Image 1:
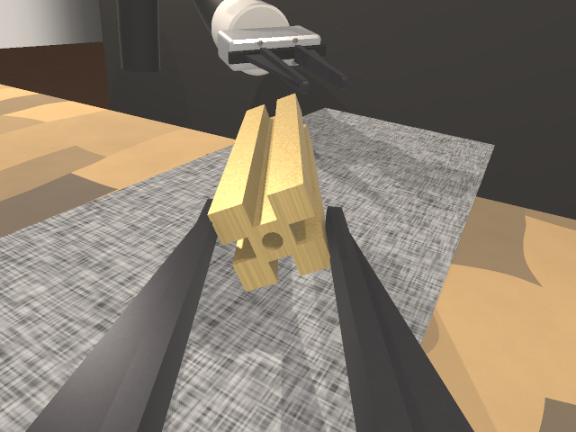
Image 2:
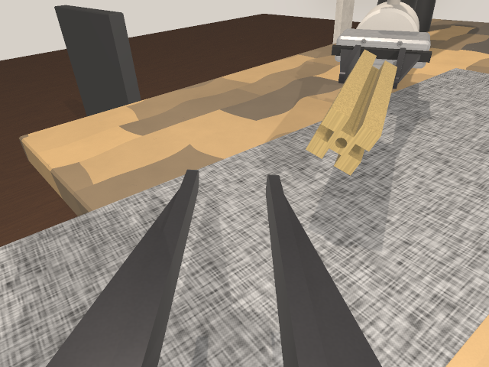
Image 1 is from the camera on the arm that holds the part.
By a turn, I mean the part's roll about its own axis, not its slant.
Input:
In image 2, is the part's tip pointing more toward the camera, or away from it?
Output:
toward
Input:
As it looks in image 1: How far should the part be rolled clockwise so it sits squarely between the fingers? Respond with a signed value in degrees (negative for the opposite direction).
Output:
24
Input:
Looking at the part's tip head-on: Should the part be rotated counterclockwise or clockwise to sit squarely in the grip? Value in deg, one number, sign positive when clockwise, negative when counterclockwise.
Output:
-24
